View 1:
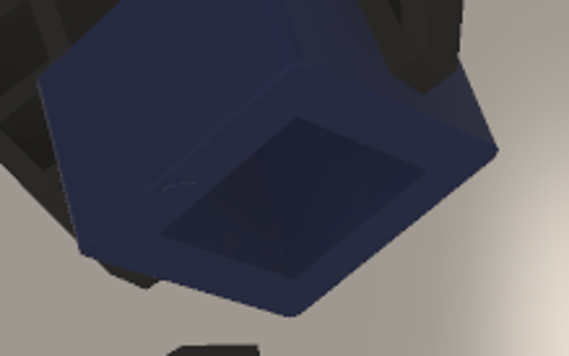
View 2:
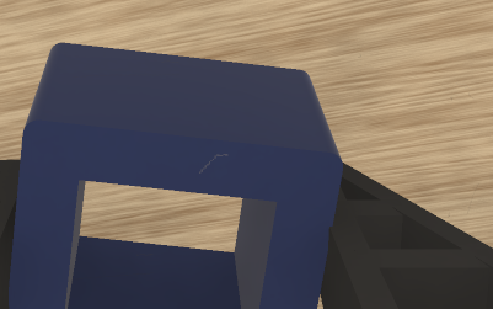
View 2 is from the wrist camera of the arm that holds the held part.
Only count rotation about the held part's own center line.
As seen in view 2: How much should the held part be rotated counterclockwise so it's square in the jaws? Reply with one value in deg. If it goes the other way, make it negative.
7
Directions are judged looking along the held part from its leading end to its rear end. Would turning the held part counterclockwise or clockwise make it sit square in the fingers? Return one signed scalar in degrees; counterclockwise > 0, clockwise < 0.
-7
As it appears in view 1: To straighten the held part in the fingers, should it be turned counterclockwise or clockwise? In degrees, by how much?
Clockwise, 7°
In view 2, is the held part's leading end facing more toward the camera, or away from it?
Away
